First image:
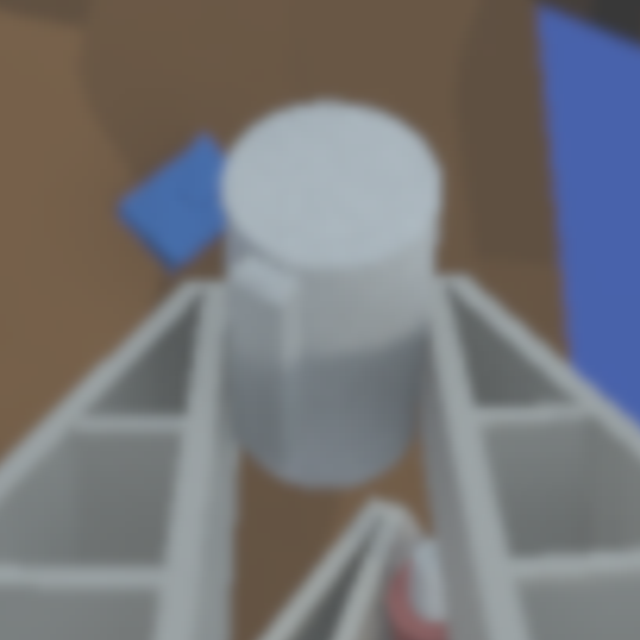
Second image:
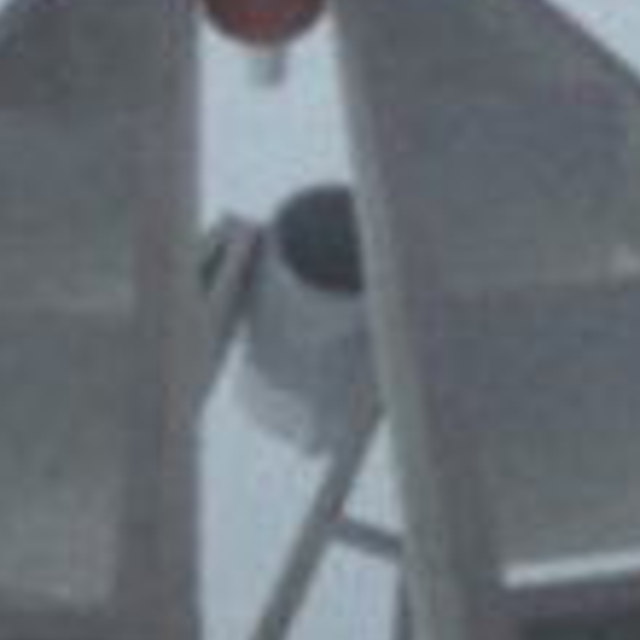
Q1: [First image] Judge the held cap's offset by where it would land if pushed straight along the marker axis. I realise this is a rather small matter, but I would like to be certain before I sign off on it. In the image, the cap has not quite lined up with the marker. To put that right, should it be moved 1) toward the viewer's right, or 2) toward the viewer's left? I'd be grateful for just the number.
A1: 1
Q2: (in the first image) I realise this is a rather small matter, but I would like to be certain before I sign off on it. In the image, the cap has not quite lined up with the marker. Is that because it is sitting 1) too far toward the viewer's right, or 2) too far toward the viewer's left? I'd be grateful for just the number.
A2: 2
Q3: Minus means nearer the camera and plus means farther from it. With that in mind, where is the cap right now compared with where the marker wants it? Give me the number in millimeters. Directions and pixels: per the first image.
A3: +3 mm
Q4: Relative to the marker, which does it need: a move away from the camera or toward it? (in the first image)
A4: toward
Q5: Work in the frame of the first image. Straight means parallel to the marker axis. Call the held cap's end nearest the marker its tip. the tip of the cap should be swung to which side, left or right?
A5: right
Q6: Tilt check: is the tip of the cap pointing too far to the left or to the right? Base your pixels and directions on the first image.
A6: left
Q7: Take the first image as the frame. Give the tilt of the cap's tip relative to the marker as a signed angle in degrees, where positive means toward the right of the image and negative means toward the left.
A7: -8.8°
